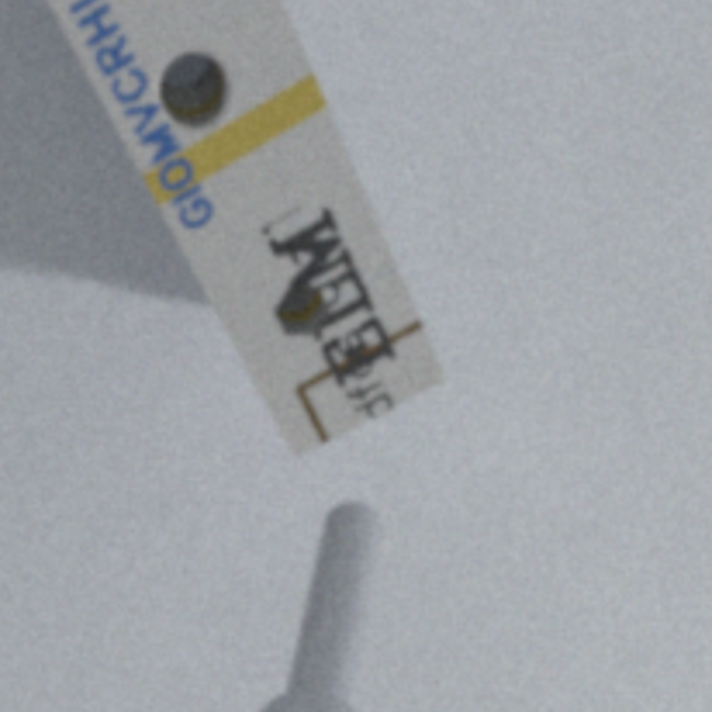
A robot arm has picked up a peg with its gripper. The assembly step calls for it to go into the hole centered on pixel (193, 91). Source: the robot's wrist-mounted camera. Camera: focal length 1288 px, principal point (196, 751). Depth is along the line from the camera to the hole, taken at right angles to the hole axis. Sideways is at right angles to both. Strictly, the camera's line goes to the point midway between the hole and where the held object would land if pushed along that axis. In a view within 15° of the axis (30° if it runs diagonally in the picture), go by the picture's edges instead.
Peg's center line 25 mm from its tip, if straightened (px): (400, 651)
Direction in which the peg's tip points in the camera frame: [0.20, -0.72, 0.66]
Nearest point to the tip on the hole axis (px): (227, 192)
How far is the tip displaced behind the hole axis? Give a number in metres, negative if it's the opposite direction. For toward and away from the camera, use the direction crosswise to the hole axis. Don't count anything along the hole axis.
0.0385
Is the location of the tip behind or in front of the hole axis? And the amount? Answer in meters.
Behind, 0.0385 m
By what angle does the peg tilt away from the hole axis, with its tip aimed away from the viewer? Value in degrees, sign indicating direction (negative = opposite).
-2
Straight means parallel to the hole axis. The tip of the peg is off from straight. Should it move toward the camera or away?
away
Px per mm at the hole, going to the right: 8.6
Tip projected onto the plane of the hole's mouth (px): (301, 376)
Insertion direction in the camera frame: [-0.08, -0.63, 0.78]
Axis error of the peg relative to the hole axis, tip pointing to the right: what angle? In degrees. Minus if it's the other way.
18
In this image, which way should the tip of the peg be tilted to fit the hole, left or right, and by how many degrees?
Left, 18 degrees
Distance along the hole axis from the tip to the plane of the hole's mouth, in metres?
Unclear when looking along the axis: probably 0.0290 to 0.0470 m. A side view would settle it.
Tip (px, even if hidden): (354, 524)
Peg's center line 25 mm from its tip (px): (323, 678)
